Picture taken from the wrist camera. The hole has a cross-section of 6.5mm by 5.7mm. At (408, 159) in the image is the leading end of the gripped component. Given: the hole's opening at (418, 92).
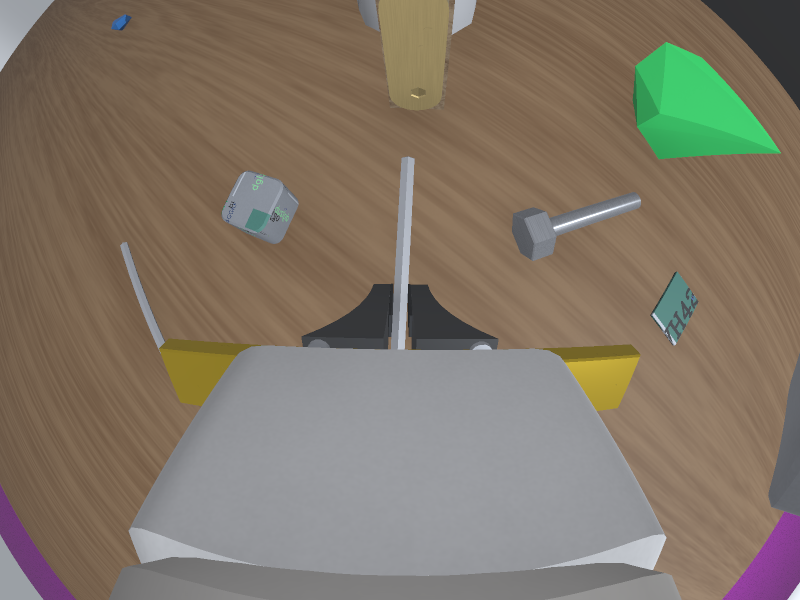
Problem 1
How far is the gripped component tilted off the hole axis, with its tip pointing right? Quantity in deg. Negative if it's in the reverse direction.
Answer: 0
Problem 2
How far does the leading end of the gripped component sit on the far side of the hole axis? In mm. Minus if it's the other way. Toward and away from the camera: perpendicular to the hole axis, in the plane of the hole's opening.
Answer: 1.1
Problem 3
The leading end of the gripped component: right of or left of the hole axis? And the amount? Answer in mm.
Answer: Left, 2.8 mm
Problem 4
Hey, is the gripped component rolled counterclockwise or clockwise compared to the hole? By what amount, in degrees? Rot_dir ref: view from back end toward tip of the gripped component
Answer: Hard to tell from this view: somewhere between 18 degrees clockwise and 11 degrees counterclockwise. A closer look or another angle would help.
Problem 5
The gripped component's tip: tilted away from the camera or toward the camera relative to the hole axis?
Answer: Toward
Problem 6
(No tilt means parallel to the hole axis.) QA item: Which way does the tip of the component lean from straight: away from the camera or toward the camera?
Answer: The tip leans 3° toward the camera.
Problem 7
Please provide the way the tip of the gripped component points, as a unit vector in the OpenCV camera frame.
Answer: [0.05, -1.00, 0.03]
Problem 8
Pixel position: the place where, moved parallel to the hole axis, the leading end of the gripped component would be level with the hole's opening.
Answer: (411, 94)
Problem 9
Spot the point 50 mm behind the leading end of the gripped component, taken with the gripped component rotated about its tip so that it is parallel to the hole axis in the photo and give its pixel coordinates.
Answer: (400, 285)
